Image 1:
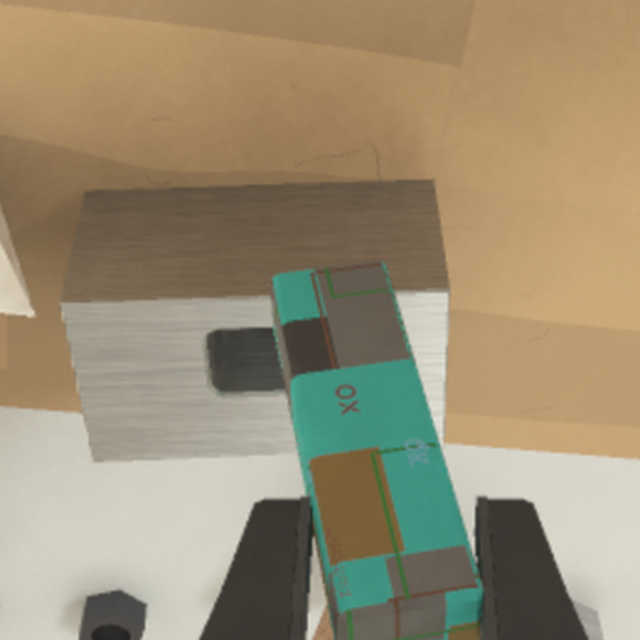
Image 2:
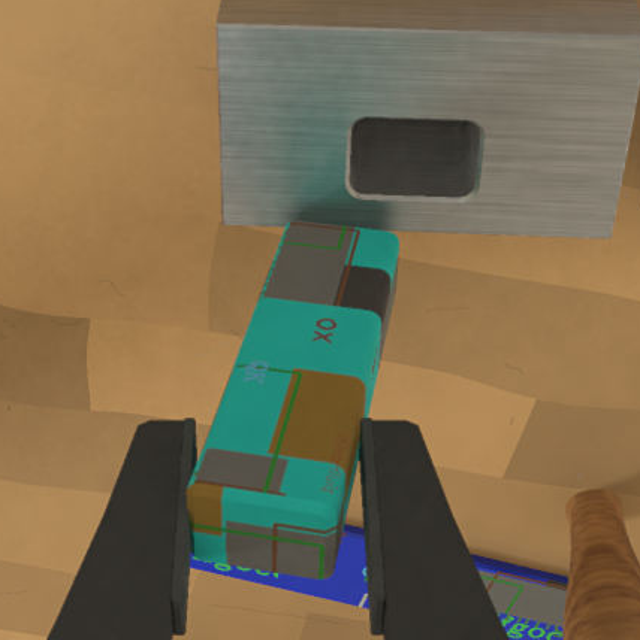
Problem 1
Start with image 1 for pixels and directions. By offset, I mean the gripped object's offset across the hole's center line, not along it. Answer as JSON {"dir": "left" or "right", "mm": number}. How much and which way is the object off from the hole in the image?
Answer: {"dir": "right", "mm": 9}
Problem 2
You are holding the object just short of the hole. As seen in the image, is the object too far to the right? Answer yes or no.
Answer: Yes
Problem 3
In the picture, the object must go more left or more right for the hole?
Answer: More left
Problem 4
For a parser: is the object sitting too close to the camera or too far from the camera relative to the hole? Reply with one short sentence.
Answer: It is too close to the camera.
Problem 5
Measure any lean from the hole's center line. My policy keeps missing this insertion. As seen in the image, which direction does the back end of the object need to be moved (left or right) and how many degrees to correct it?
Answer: Left, 8 degrees
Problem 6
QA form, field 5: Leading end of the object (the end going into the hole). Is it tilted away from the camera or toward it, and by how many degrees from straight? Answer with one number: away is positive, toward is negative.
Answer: -4°
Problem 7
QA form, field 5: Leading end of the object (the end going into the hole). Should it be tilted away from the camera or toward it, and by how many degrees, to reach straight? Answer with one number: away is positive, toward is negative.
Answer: 4°
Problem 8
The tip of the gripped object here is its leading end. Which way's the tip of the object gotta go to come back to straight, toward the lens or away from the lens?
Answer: Away
